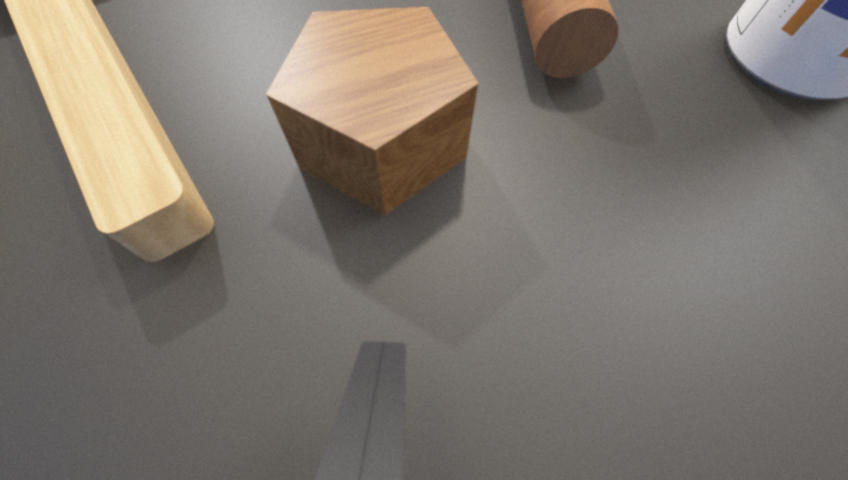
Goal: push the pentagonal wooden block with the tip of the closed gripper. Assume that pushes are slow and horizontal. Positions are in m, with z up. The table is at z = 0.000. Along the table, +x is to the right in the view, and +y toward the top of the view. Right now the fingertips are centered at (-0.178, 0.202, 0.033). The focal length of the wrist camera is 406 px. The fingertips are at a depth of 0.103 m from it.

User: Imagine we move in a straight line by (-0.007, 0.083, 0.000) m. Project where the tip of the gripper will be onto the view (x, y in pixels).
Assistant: (375, 110)

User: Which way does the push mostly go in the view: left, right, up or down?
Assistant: up

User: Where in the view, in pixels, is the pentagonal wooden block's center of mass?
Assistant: (378, 107)

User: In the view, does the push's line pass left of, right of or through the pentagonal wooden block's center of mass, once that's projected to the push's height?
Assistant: Through it

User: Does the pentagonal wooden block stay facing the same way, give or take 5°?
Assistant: Yes.
